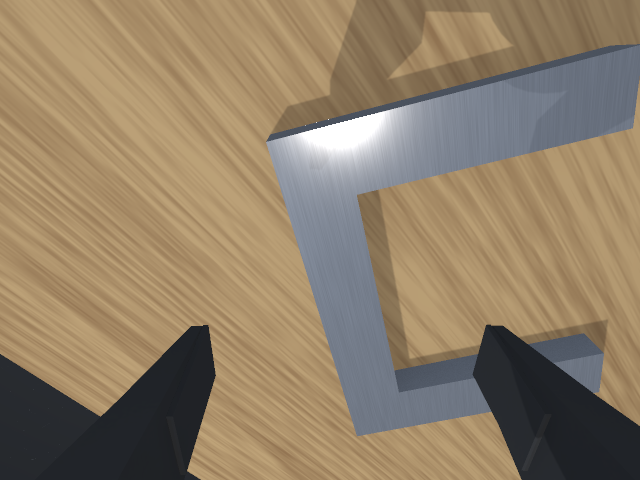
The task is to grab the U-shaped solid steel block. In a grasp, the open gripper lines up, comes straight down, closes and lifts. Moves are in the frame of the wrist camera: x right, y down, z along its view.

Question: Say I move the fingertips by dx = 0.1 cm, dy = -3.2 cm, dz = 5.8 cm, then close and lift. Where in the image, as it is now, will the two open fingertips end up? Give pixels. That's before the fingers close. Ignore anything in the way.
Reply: (255, 232) and (423, 233)

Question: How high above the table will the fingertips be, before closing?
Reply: 0.7 cm

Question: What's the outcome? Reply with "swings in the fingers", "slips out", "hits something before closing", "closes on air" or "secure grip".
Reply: swings in the fingers
